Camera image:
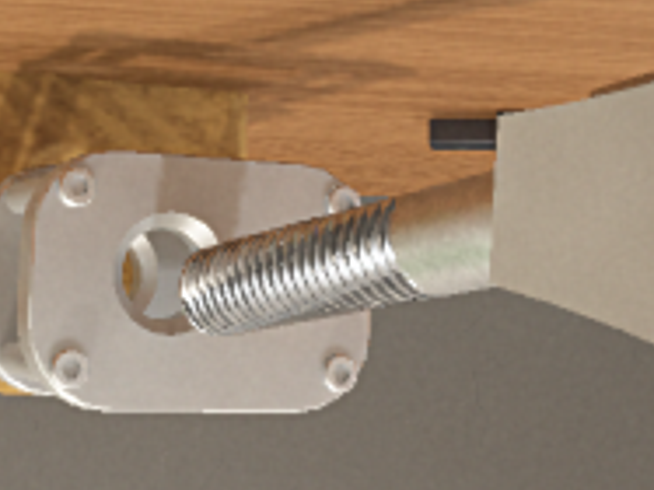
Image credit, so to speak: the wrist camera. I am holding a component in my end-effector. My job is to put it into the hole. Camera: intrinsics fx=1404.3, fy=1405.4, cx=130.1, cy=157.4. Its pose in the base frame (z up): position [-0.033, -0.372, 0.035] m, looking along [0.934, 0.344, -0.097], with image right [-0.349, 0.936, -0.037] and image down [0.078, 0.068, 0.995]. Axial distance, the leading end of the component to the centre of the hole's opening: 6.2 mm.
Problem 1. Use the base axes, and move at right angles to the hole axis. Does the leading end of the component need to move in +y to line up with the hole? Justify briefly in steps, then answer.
Move down in the image ≈ -2.4 mm, along [0.00, 0.03, 1.00]
Move away from the camera ≈ -3.4 mm, along [0.00, 1.00, -0.03]
y: -2.4 × 0.03 + -3.4 × 1.0 = -3.5 mm
Answer: No
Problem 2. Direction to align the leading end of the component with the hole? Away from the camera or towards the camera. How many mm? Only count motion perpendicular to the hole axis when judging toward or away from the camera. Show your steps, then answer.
Tip at (213, 292), hole at (170, 273)
Gap along the axis ≈ 6.2 mm
Pushed straight in, it lands at (194, 291)
Its miss has a component of 23.7 px away from the camera
Scale that way ≈ 6.91 px/mm
Offset = 23.7 / 6.91 = 3.4 mm
Answer: Towards, 3.4 mm
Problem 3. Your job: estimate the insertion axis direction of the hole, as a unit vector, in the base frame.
[1.00, 0.00, 0.00]
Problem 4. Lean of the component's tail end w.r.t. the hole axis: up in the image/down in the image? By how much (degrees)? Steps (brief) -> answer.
Tip at (213, 292)
30 mm back along its center line: (373, 255)
If it were straight, that would be at (323, 295)
The difference has a component of 40.5 px up in the image
At about 9.01 px/mm, that's 40.5 / 9.01 = 4.5 mm
Its tail end leans asin(4.5 / 30) = 9° that way, so its tip points down in the image
Answer: Up, 9°
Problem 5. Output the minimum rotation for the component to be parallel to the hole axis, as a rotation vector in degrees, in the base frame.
[0, 9, 13]
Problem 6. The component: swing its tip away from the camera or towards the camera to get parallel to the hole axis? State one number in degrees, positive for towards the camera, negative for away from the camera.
-14
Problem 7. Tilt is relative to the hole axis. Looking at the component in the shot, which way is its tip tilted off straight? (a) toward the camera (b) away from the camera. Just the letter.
a
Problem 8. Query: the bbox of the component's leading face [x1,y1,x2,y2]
[177, 248, 247, 336]
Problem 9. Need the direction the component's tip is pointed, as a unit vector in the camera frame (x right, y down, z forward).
[-0.56, 0.21, 0.80]
